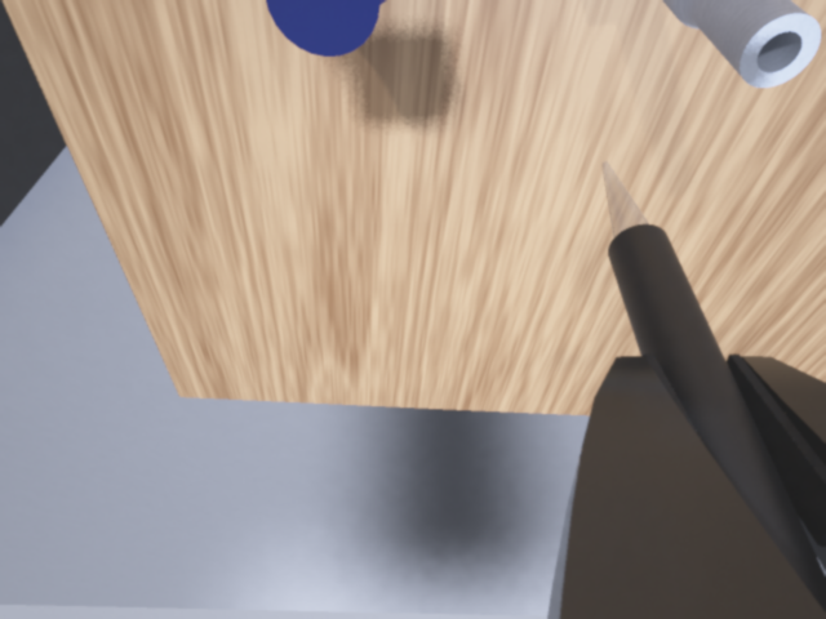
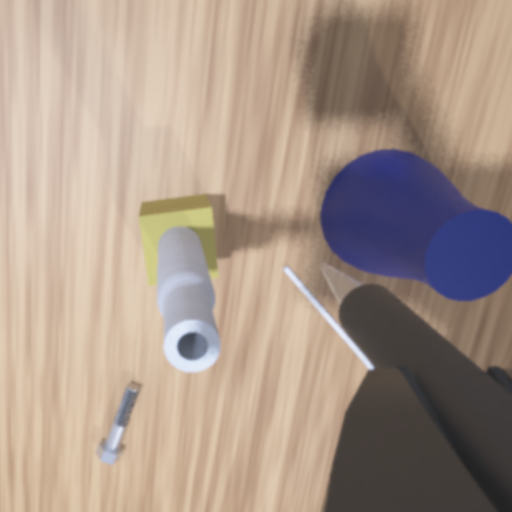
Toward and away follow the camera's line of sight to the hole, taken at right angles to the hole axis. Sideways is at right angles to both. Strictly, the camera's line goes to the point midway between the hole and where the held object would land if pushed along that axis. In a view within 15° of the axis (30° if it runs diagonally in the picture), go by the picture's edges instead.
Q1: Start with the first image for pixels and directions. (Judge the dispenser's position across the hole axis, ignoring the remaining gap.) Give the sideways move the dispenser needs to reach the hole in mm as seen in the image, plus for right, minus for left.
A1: +37.5 mm
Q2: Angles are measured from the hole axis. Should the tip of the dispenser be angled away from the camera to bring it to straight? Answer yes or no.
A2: no
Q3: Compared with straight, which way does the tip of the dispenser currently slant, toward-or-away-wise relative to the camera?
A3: Away from the camera
